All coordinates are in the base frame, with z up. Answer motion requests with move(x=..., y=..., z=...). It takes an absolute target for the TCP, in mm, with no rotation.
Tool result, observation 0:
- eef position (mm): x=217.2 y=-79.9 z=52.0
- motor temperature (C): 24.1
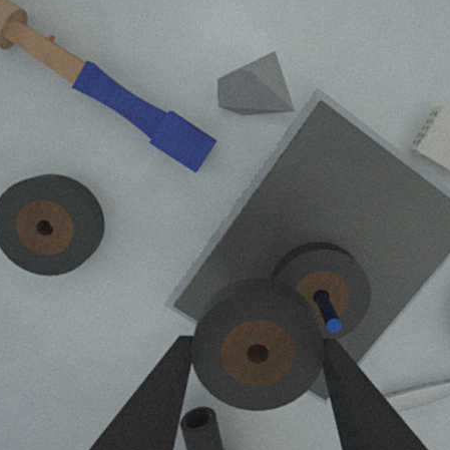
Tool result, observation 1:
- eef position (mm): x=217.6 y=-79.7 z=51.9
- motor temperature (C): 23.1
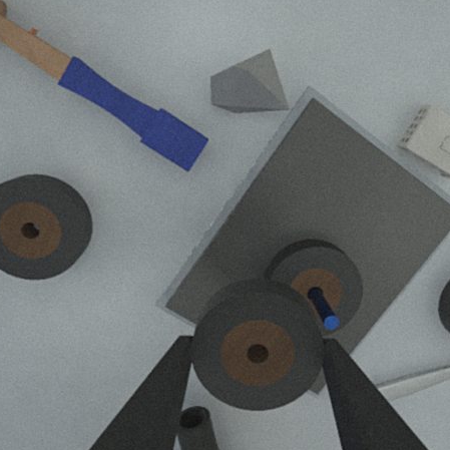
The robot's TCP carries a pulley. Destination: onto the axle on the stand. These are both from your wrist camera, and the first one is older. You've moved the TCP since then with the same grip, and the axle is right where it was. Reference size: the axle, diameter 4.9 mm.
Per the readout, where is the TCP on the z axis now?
51.9 mm
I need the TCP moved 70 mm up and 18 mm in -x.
move(x=199.6, y=-79.7, z=121.9)
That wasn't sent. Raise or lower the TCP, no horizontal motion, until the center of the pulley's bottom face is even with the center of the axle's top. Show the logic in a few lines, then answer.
Now at x=217.6 y=-79.7 z=51.9
Move by x=0.0 y=0.0 z=-6.7
x: 217.6 + 0.0 = 217.6
y: -79.7 + 0.0 = -79.7
z: 51.9 - 6.7 = 45.2
=> move(x=217.6, y=-79.7, z=45.2)
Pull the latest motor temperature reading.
23.1 C
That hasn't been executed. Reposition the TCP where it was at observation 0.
move(x=217.2, y=-79.9, z=52.0)
